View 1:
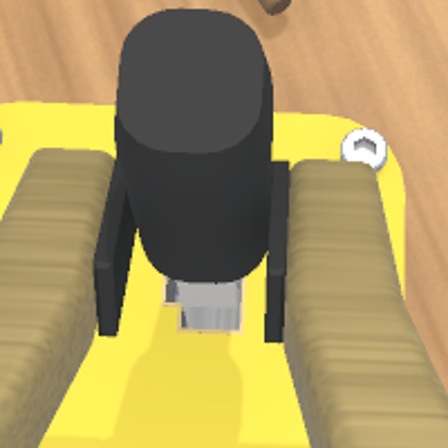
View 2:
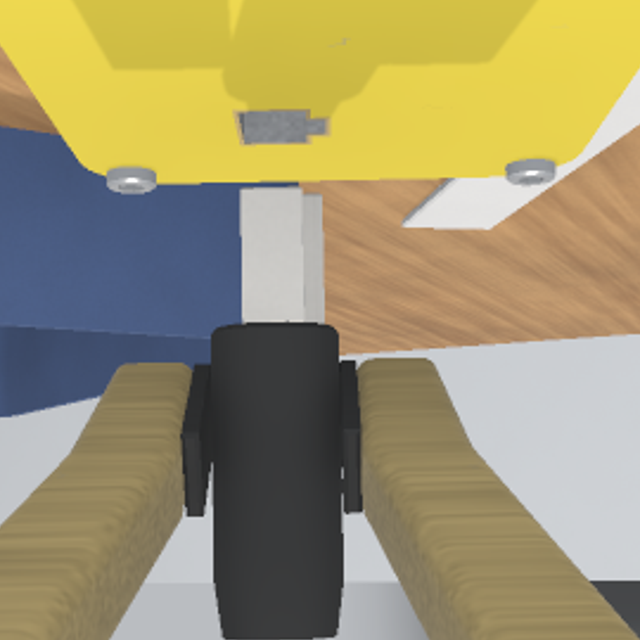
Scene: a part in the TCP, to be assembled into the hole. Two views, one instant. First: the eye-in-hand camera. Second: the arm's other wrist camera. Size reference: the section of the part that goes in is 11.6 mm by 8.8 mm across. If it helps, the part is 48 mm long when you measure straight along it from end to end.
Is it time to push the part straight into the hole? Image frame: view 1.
Yes. It's lined up and straight, so slide it straight in.
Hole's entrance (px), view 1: (213, 282)
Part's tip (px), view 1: (212, 261)
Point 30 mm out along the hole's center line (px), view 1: (202, 194)
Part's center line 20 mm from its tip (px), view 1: (205, 200)
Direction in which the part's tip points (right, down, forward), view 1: [-0.03, 0.35, 0.94]
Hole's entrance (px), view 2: (273, 127)
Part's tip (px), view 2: (273, 199)
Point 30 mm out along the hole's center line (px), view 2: (278, 392)
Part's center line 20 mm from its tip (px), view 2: (276, 376)
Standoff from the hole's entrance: 8 mm
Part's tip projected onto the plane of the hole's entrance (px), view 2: (271, 127)
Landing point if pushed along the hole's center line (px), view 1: (214, 282)
